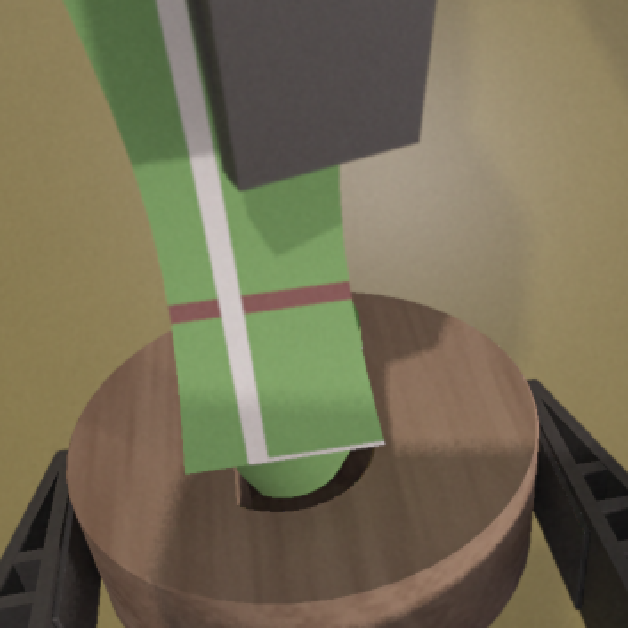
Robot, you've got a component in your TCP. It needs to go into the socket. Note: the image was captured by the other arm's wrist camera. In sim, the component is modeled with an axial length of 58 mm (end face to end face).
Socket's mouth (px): (287,448)
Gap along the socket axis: 3 mm
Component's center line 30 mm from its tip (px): (252,230)
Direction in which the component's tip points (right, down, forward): [0.06, 0.75, 0.66]
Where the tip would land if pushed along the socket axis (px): (291,477)
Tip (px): (288,459)
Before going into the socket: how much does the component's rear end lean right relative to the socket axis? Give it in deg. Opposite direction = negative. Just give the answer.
0
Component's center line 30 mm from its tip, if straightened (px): (250,231)
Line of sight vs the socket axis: 48°
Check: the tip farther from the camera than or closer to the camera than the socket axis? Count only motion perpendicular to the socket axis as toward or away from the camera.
Closer
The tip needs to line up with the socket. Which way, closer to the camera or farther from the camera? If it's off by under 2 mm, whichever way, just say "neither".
Farther
